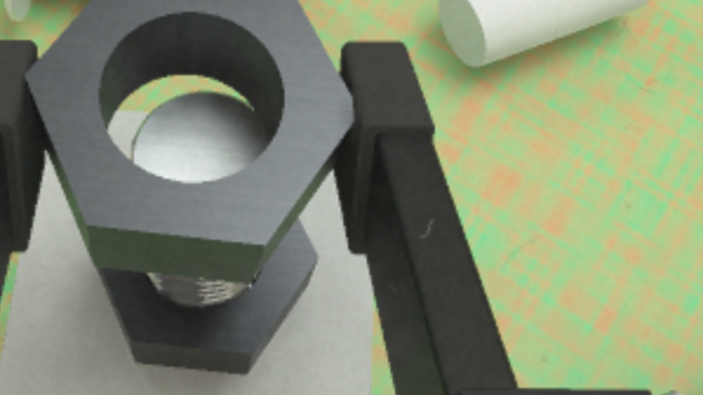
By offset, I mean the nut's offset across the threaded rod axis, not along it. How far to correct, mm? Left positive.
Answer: -2.9 mm
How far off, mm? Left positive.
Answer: 2.9 mm
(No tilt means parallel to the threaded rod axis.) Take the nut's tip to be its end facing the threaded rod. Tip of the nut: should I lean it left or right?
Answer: Right.
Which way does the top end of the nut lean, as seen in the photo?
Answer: Right
